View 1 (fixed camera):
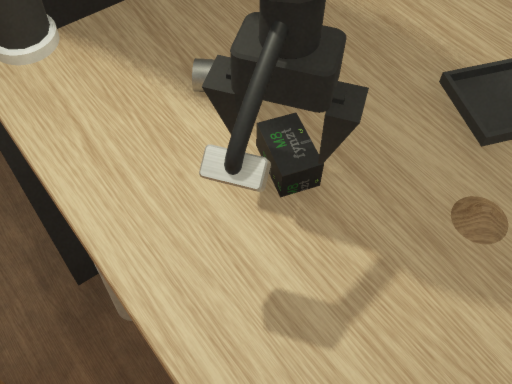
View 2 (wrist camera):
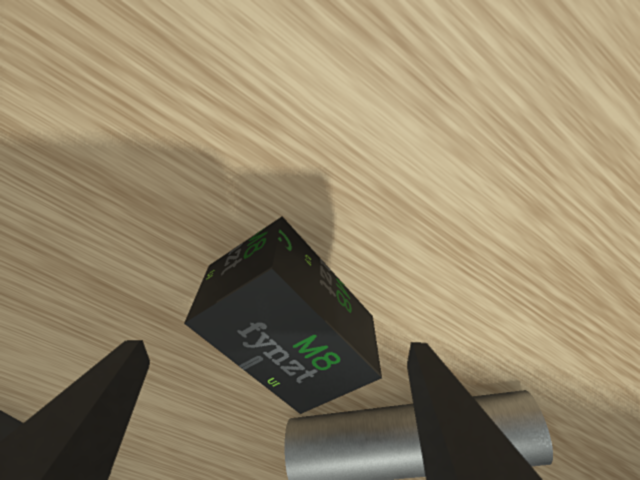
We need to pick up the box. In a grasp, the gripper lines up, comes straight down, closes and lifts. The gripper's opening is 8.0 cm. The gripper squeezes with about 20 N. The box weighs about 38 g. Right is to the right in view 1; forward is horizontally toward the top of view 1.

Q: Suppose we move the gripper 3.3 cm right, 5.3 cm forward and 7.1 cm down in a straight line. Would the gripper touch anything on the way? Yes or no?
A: Yes
